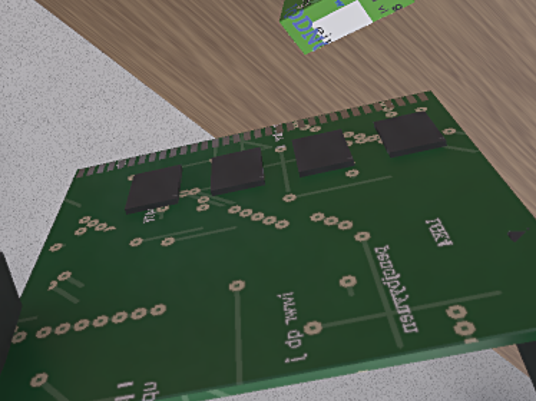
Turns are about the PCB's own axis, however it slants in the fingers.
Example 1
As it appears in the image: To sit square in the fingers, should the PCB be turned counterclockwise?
no
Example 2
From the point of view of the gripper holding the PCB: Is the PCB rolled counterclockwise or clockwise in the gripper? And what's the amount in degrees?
counterclockwise, 11°
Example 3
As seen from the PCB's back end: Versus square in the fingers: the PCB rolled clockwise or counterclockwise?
counterclockwise
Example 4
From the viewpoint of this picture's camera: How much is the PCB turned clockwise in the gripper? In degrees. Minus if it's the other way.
-11
